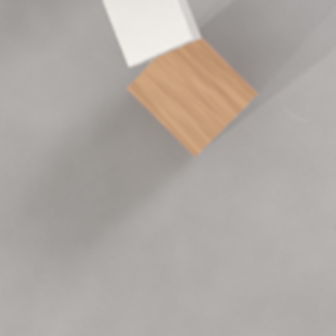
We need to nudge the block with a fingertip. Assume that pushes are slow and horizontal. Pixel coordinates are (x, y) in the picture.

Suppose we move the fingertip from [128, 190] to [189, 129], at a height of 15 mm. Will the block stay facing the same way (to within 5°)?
No
